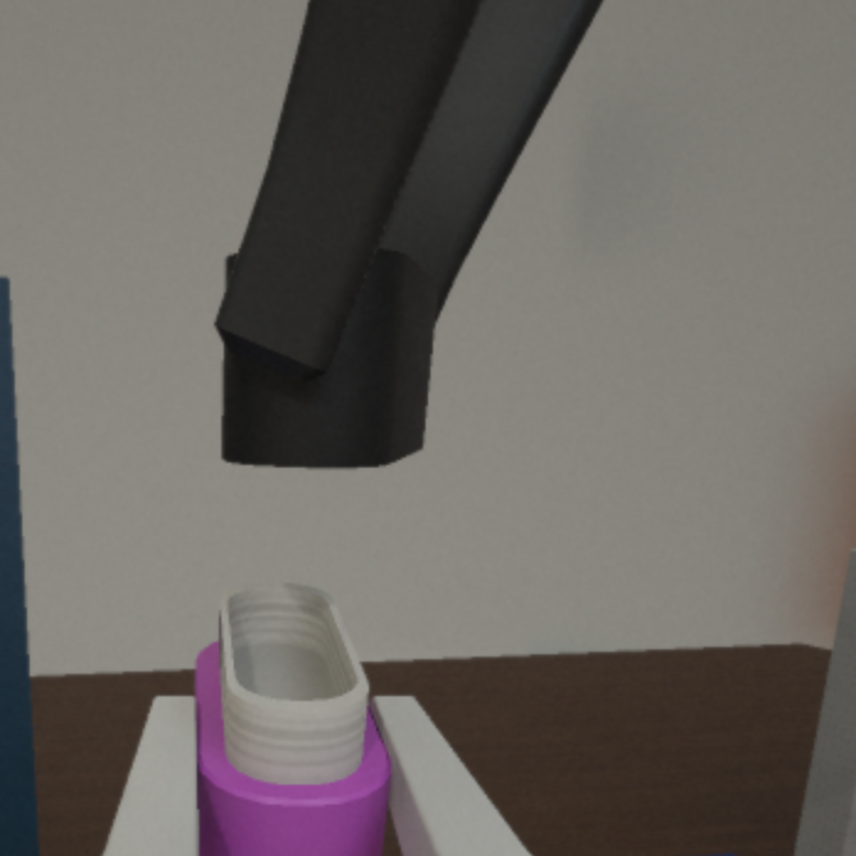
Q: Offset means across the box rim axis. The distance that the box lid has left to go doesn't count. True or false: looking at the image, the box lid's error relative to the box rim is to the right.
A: True
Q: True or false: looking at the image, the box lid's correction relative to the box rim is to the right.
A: False
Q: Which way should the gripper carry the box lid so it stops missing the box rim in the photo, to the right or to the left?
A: It should carry it to the left.
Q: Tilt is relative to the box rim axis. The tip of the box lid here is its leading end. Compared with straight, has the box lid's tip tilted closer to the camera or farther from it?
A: Closer to the camera.
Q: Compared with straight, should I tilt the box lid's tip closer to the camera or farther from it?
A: Farther from the camera.
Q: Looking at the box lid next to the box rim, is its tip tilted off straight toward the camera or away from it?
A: Its tip is tilted off toward the camera.
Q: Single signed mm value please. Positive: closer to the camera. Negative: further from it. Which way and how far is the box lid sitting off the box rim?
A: -12.2
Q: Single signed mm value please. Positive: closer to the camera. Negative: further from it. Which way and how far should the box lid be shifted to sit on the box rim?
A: 12.2
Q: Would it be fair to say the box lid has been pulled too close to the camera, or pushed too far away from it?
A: pushed
